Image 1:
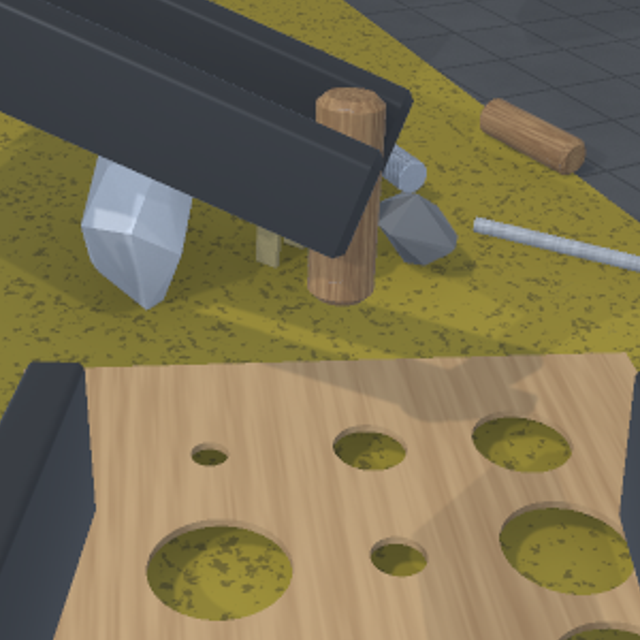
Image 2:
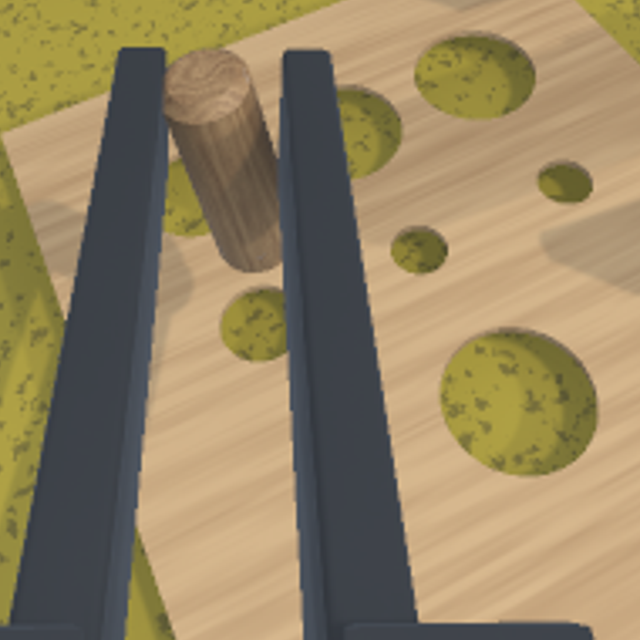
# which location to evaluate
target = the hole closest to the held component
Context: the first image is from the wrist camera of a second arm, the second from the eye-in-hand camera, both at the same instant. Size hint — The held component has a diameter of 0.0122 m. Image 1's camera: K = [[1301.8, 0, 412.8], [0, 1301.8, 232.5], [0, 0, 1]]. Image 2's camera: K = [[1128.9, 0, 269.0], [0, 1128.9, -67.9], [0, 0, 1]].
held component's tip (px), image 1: (340, 295)
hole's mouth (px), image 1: (370, 447)
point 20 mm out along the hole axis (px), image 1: (378, 362)
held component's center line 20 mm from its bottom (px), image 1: (346, 194)
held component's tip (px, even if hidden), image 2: (259, 241)
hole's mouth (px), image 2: (261, 322)
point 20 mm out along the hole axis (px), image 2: (249, 256)
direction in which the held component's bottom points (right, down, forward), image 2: [0.19, 0.72, 0.67]
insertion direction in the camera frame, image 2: [0.09, 0.76, 0.64]
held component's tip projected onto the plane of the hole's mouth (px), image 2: (280, 363)
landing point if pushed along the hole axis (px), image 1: (327, 448)

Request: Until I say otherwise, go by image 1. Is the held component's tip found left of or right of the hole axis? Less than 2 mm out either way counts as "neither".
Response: left

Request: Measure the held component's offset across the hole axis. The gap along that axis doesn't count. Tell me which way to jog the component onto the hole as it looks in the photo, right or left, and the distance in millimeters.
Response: Right, 8.3 millimeters

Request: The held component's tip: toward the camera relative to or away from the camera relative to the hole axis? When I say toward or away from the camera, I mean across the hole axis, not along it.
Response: toward

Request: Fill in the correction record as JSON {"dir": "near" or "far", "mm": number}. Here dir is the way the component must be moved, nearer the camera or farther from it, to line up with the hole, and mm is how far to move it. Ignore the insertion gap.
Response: {"dir": "far", "mm": 1.5}

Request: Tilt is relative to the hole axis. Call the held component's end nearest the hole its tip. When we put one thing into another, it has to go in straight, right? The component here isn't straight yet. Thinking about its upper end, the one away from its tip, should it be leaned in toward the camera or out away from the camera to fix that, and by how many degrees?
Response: In toward the camera, 6 degrees.

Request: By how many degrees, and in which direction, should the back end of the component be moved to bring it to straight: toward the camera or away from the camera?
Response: 6°, toward the camera

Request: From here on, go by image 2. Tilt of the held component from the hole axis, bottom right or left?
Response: right
